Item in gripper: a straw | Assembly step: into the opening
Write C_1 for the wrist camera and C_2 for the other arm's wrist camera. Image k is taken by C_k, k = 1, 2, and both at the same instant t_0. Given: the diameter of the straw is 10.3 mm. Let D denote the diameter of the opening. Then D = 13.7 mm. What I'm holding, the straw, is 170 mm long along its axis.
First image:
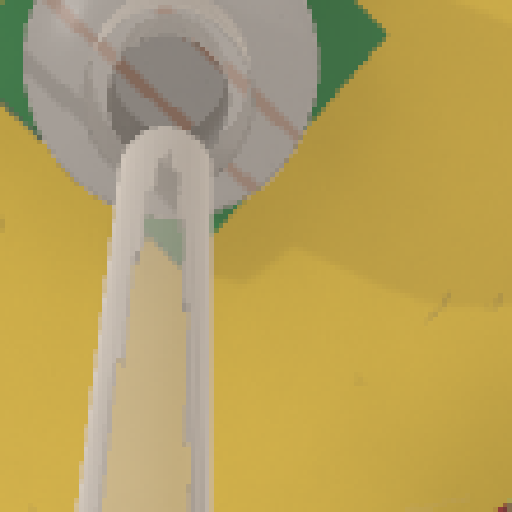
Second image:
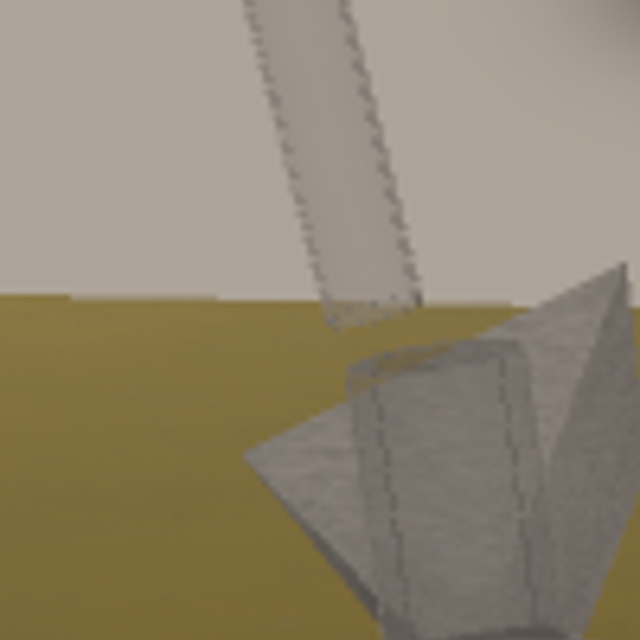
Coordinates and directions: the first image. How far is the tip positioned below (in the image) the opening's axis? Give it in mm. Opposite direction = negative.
7.1

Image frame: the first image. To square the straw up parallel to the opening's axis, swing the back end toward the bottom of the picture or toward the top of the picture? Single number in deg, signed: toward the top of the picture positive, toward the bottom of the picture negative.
7.4

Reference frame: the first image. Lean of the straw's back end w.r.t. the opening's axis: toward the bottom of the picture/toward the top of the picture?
down
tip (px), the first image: [165, 173]
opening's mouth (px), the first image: [168, 100]
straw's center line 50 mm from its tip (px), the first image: [156, 318]
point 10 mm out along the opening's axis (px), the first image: [167, 110]
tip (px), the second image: [375, 312]
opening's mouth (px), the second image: [434, 356]
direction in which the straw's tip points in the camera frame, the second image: [0.23, 0.96, 0.13]
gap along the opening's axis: 6.1 mm
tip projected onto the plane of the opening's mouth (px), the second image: [383, 370]
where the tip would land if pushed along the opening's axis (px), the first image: [166, 166]

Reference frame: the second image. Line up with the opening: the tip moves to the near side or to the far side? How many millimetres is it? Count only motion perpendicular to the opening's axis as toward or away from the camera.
far side, 4.5 mm

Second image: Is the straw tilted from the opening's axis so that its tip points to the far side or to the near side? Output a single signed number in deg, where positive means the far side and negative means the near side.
4.5
